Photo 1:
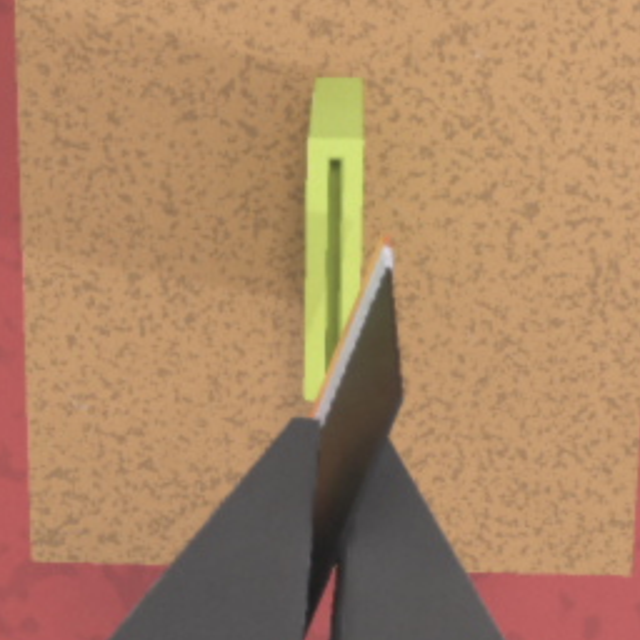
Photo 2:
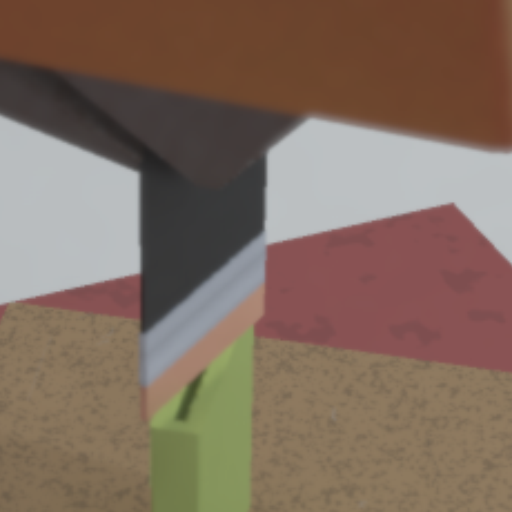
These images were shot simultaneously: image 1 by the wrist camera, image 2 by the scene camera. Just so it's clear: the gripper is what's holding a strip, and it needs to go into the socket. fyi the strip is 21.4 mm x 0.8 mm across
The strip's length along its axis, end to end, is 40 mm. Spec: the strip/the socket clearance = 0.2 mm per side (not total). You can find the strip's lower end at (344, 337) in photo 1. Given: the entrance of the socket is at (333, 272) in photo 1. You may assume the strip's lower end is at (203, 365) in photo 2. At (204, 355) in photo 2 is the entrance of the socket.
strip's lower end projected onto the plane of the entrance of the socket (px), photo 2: (203, 388)
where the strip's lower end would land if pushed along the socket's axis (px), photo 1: (344, 327)
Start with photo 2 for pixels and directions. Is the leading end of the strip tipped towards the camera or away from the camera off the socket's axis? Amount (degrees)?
0 degrees
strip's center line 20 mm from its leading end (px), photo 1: (345, 419)
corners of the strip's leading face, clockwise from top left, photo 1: (381, 234), (389, 237), (308, 437), (301, 434)
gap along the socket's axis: 2.8 mm
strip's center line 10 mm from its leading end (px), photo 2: (204, 279)
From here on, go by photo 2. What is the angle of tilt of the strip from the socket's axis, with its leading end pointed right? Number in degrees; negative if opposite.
-1
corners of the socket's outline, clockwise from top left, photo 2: (221, 294), (232, 296), (185, 419), (173, 417)
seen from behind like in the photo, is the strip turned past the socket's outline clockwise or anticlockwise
clockwise
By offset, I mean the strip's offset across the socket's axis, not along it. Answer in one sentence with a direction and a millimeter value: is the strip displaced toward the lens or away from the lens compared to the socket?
It is displaced 5.6 mm toward the lens.
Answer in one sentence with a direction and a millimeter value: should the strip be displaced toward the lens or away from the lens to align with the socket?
It should be displaced 5.6 mm away from the lens.
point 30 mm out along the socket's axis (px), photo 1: (328, 388)
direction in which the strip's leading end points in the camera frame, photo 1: [0.02, -0.26, 0.97]
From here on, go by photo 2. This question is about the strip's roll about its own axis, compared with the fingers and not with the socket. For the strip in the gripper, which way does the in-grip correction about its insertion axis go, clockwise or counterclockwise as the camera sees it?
counterclockwise
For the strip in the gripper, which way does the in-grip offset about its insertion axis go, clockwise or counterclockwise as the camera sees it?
clockwise
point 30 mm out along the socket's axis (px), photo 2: (204, 88)
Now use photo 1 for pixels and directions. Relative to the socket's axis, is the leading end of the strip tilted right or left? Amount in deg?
1 degree left
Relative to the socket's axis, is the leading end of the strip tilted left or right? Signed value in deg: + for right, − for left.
-1
